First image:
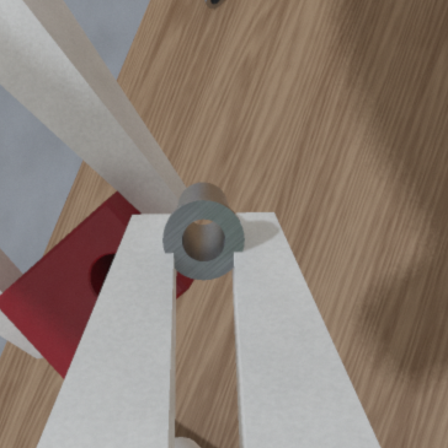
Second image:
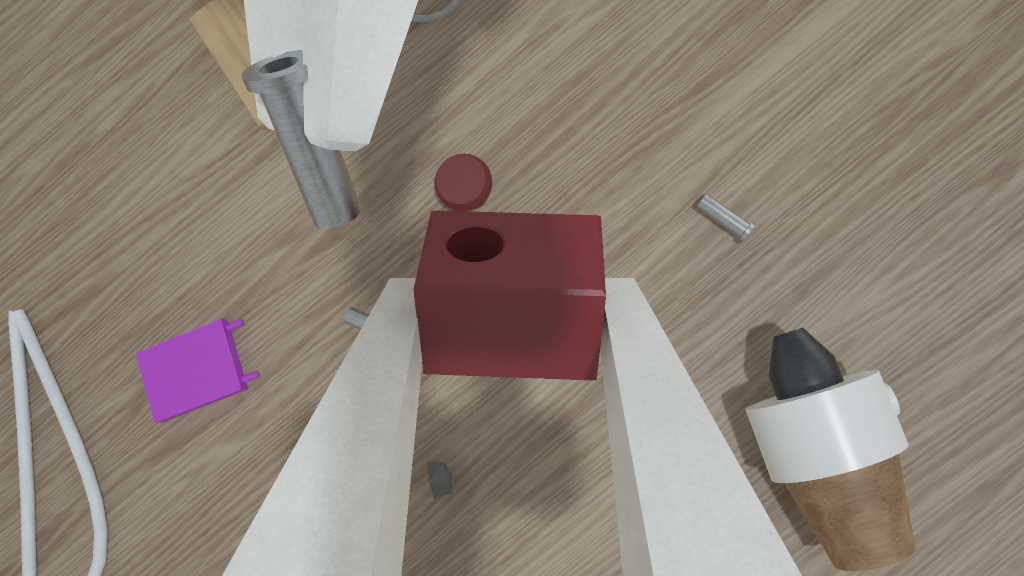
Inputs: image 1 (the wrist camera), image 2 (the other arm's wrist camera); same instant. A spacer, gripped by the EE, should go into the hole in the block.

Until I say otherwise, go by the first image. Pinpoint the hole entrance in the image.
[115, 280]
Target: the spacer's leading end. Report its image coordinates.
[203, 207]
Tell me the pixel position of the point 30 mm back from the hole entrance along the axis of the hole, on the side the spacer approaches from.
[62, 340]
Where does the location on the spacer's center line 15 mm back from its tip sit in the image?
[203, 223]
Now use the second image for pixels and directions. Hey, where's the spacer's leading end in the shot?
[337, 214]
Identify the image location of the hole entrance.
[475, 242]
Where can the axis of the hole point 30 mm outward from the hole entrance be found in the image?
[468, 91]
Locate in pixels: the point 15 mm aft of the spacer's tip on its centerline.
[307, 139]
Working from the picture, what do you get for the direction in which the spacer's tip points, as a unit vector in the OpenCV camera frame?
[0.19, 0.78, 0.59]
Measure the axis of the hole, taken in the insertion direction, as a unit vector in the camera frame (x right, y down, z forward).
[0.00, 0.75, 0.67]
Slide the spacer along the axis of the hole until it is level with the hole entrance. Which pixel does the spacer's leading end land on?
[342, 239]
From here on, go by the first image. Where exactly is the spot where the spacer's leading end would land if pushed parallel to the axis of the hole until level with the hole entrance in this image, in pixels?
[208, 199]
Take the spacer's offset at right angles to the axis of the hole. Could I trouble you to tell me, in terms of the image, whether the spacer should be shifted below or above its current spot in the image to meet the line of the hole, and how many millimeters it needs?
Below, 16.7 mm
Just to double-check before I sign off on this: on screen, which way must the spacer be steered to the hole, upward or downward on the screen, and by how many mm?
Downward, 16.7 mm
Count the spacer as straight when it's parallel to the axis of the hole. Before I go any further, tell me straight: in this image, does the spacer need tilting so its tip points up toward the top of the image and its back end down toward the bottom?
Yes
